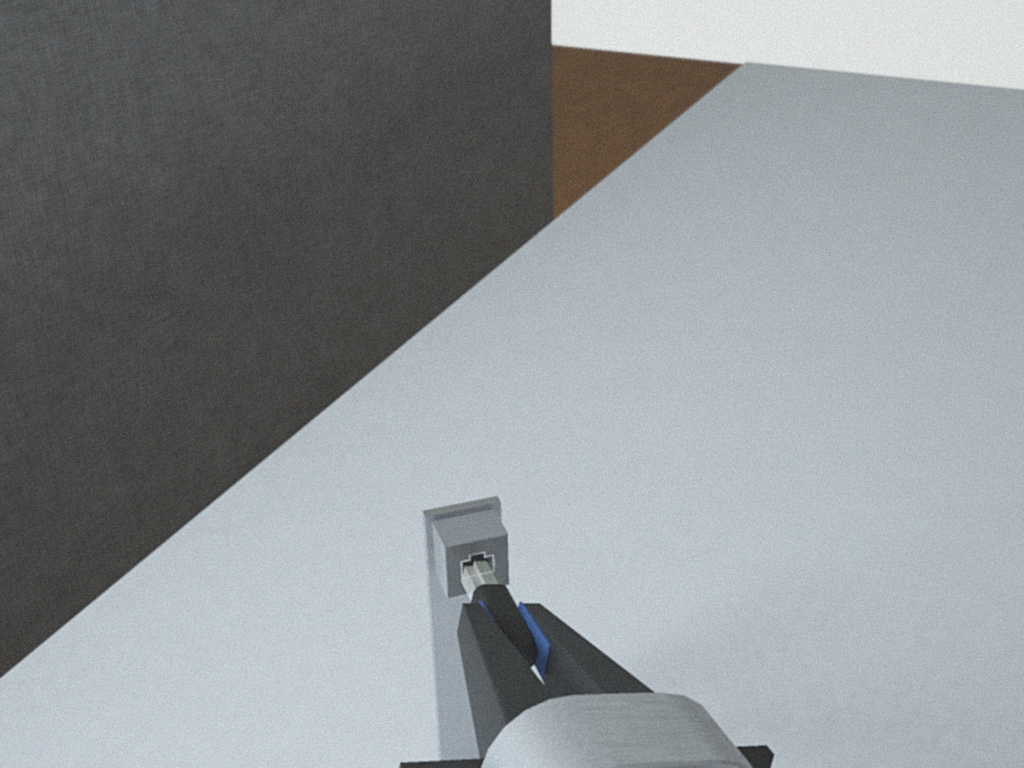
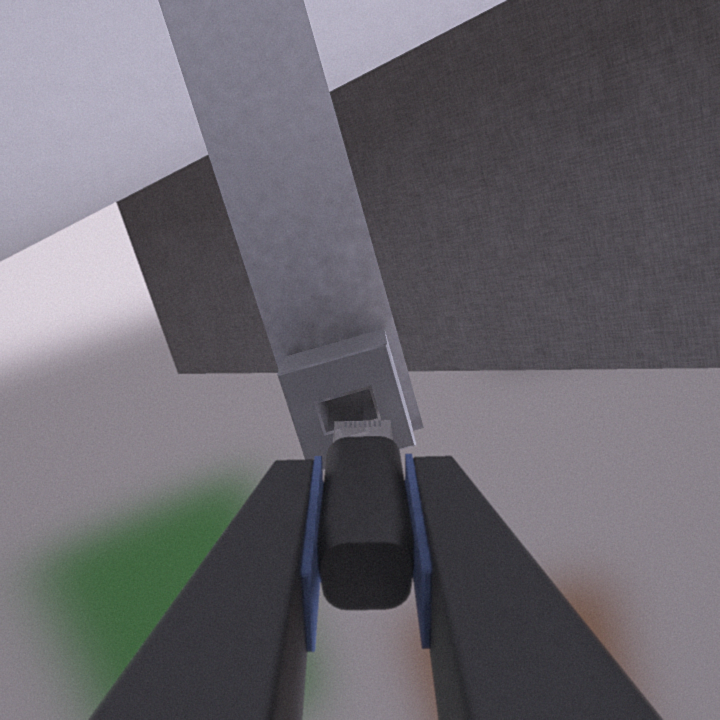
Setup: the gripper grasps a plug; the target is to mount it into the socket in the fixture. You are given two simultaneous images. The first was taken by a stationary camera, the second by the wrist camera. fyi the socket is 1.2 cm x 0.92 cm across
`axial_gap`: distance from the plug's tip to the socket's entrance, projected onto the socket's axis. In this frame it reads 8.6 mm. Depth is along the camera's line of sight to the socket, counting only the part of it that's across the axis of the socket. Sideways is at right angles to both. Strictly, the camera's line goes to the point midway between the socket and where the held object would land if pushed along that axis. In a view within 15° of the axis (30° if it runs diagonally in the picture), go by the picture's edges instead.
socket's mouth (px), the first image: (477, 566)
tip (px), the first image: (477, 573)
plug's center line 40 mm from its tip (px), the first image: (510, 637)
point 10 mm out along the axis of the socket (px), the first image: (485, 581)
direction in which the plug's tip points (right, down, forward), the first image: [-0.31, -0.43, 0.85]
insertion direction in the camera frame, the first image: [-0.31, -0.45, 0.84]
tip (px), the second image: (362, 435)
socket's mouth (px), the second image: (347, 410)
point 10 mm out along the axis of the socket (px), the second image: (346, 425)
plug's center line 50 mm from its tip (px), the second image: (366, 570)
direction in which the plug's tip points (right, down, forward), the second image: [-0.01, -0.24, 0.97]
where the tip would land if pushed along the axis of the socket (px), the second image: (362, 421)
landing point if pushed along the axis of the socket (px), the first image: (470, 560)
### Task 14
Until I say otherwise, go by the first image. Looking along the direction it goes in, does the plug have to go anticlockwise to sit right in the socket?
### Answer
Yes
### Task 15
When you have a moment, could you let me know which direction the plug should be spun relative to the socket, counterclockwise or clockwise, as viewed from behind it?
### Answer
Counterclockwise
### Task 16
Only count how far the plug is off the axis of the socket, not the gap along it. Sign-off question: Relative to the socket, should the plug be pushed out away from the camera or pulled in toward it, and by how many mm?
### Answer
Out away from the camera, 4.1 mm
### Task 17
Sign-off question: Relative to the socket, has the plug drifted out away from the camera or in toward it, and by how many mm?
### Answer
In toward the camera, 4.1 mm
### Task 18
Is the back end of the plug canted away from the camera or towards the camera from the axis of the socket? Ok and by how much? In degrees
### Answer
towards, 1°
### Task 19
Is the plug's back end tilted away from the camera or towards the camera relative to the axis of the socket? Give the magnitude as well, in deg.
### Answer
towards, 1°
